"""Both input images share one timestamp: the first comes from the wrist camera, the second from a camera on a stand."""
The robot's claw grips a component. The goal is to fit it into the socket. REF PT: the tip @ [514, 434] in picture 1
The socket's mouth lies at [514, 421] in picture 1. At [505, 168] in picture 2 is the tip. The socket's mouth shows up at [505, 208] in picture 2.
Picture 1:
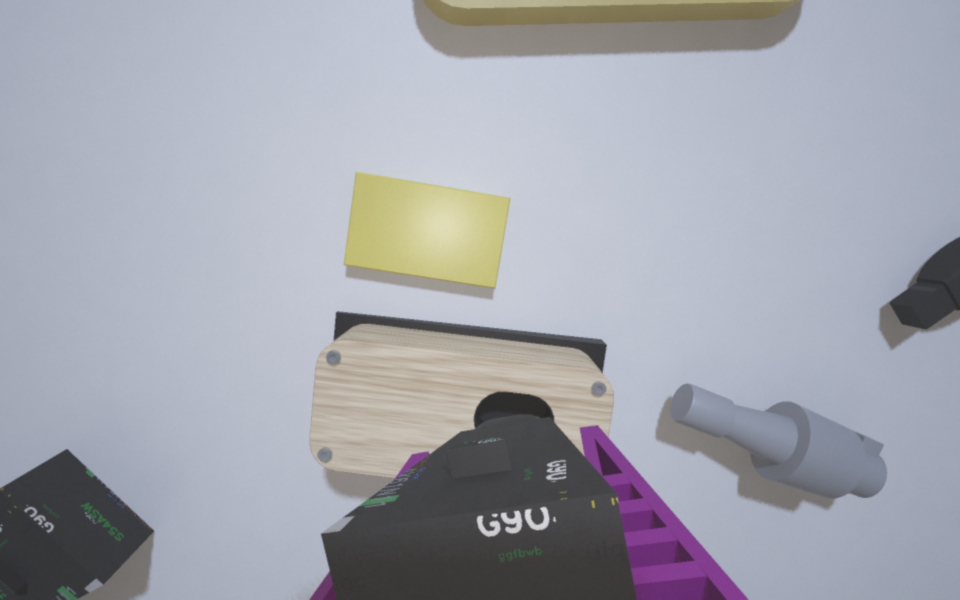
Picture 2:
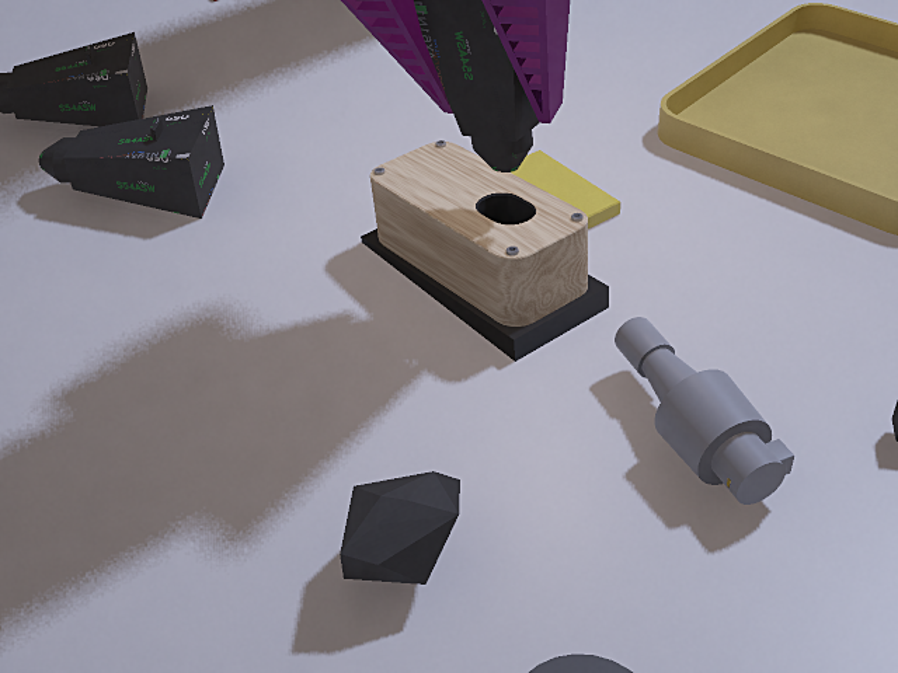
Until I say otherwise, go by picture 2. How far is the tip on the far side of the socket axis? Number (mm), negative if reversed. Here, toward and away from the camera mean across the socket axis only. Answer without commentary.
2
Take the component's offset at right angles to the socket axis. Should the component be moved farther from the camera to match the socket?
No
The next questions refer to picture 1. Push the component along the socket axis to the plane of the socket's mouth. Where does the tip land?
[511, 415]
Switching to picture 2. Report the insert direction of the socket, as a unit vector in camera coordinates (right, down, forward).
[0.08, 0.79, 0.61]
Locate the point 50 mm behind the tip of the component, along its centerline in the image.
[487, 34]
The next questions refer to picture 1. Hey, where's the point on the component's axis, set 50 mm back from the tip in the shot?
[499, 527]
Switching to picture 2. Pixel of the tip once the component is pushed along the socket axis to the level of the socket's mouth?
[507, 205]
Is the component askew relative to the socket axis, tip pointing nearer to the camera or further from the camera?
nearer
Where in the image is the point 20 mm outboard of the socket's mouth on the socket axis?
[503, 160]
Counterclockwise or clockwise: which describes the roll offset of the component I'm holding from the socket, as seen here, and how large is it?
Counterclockwise, 19°.
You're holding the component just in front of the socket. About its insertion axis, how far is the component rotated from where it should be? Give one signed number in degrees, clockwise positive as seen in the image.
-19°
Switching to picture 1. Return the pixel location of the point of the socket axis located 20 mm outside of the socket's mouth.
[518, 446]
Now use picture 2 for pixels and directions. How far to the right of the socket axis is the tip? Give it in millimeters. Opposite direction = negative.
1
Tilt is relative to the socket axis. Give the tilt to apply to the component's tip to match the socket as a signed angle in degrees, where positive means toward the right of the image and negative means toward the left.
-4°
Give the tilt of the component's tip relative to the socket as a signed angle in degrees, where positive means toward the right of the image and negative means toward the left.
+4°
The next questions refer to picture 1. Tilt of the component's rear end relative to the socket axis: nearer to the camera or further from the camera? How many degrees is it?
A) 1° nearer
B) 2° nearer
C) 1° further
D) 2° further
B
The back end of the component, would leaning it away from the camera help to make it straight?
Yes
